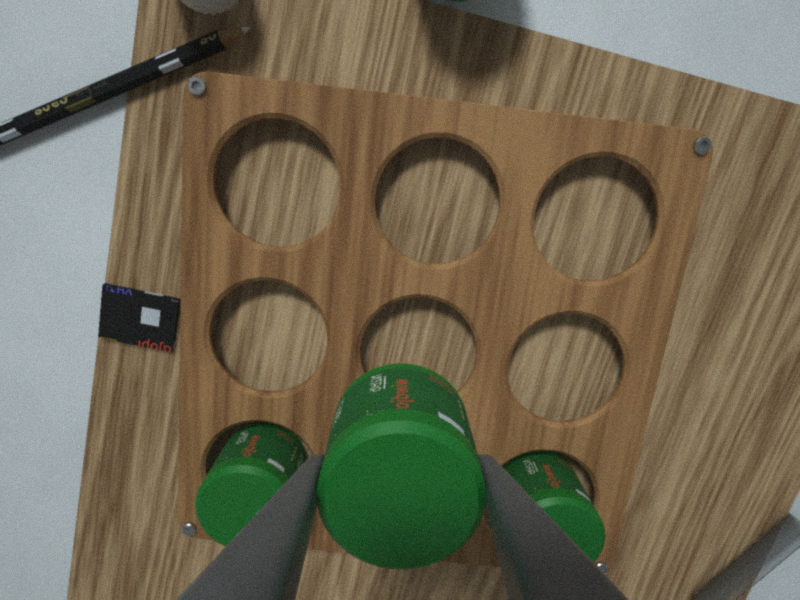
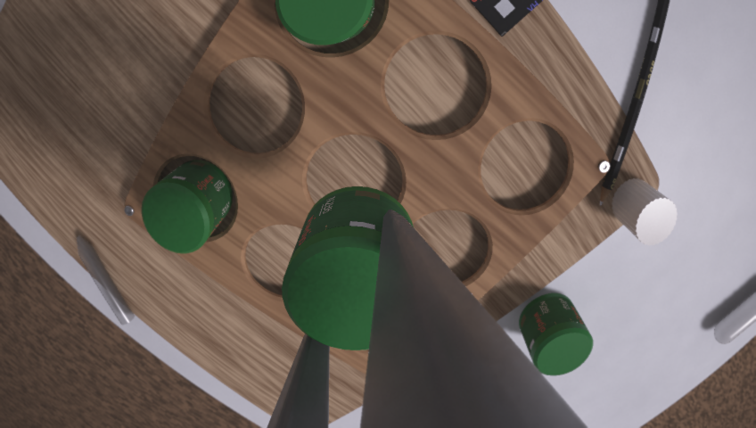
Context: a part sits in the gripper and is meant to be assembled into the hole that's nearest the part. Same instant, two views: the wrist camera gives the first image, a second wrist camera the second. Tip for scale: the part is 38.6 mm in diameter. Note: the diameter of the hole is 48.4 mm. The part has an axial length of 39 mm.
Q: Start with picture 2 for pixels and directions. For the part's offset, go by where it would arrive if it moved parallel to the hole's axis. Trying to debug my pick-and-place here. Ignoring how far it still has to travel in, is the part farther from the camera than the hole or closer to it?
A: Closer
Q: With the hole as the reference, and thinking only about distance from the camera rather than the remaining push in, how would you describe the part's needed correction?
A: Further from the camera
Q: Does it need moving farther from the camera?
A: Yes.
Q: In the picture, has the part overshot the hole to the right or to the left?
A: It has overshot to the right.
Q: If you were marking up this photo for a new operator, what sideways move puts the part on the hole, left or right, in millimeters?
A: Left, 6 mm
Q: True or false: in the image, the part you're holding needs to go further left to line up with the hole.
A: True
